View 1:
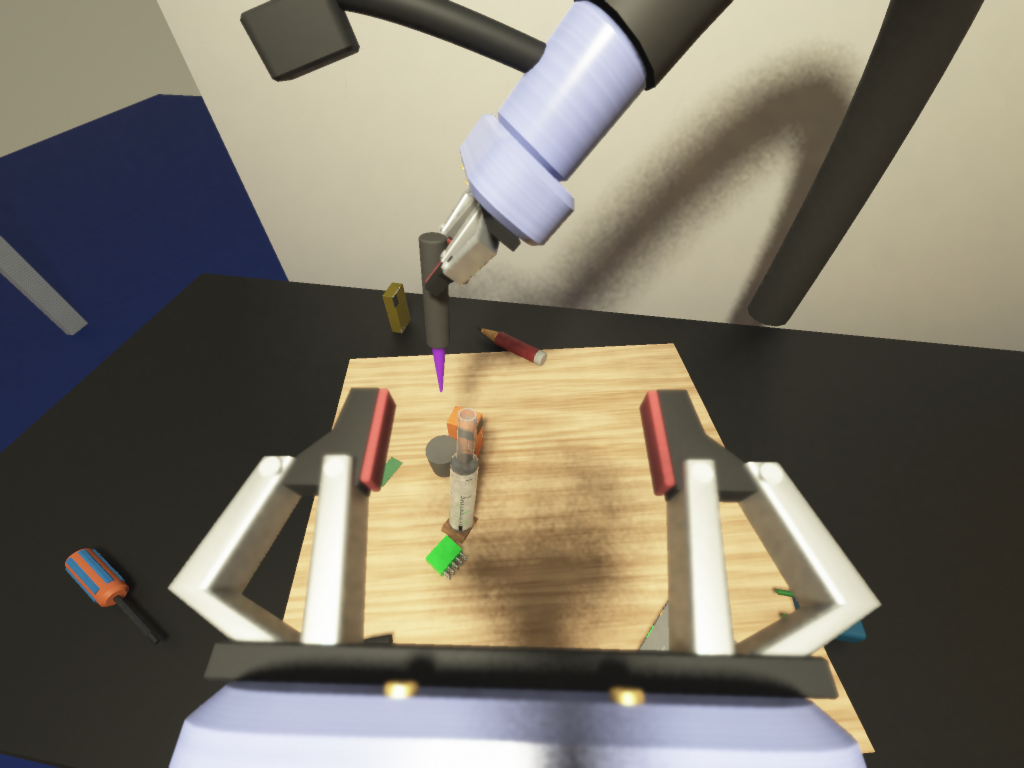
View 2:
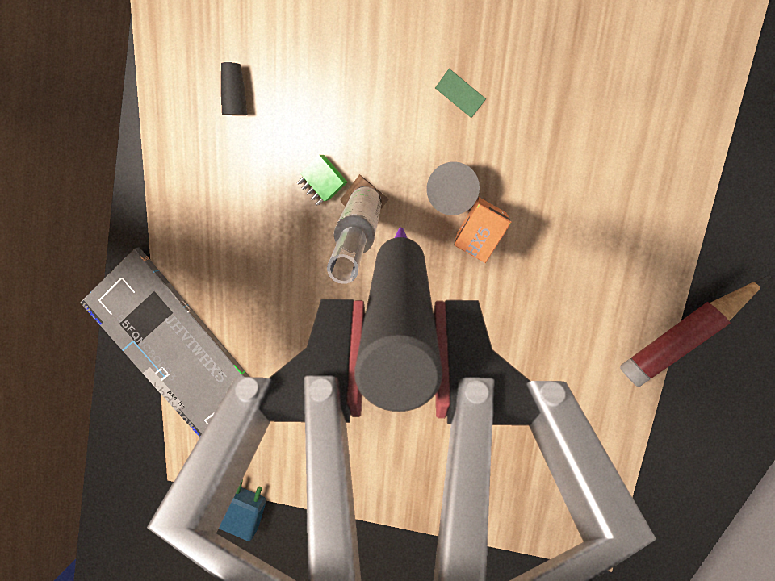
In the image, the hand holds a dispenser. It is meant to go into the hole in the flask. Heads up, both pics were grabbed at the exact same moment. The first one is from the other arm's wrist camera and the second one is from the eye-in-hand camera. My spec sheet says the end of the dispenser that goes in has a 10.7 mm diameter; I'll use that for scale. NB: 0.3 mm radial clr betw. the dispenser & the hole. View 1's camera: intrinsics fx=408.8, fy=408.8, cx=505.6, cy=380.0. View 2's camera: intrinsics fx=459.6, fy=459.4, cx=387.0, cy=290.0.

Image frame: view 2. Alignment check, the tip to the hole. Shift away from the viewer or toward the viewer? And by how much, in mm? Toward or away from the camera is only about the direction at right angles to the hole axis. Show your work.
View 2: tip at (401, 229), hole at (342, 269)
View 1: tip at (441, 391), hole at (467, 414)
Let g be the gap along the axis, d the offset away from view 2's camera, and s the offset to the right in view 2
s ≈ 21.8 mm
In view 2 it looks -24.4 mm out along the axis: 0.37 g + 0.92 d - 0.13 s = -24.4
In view 1 it looks 16.7 mm out along the axis: 0.72 g - 0.07 d + 0.69 s = 16.7
Solving: g = 0.0 mm, d = -23.5 mm
Answer: 23.5 mm away
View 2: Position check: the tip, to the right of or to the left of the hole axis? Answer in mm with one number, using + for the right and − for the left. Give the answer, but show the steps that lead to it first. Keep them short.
Tip at (401, 229), hole at (342, 269)
Gap along the axis ≈ 0.2 mm
Pushed straight in, it lands at (401, 229)
Its miss has a component of 49.4 px to the right
Scale that way ≈ 2.26 px/mm
Offset = 49.4 / 2.26 = 21.9 mm
Answer: 21.9
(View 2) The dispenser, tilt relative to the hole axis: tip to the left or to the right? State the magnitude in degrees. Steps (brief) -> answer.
Tip at (401, 229)
50 mm back along its center line: (400, 264)
If it were straight, that would be at (400, 270)
The difference has a component of 1.6 px to the left
At about 3.0 px/mm, that's 1.6 / 3.0 = 0.5 mm
Its back end leans asin(0.5 / 50) = 1° that way, so its tip points to the right
Answer: 1° right
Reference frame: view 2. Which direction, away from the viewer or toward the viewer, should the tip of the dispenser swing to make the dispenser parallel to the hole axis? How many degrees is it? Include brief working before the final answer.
Tip at (401, 229)
50 mm back along its center line: (400, 264)
If it were straight, that would be at (400, 270)
The difference has a component of 6.0 px toward the viewer
At about 2.83 px/mm, that's 6.0 / 2.83 = 2.1 mm
Its back end leans asin(2.1 / 50) = 2° that way, so its tip points away from the viewer
Answer: 2° toward
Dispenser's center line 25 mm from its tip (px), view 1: (439, 365)
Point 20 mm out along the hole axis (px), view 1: (468, 394)
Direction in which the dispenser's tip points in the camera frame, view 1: [-0.06, 0.77, 0.63]
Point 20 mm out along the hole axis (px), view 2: (336, 286)
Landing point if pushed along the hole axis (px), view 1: (441, 391)
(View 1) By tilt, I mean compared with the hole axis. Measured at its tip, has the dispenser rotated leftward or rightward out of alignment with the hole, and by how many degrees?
Rightward, 3°
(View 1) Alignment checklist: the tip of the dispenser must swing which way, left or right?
left
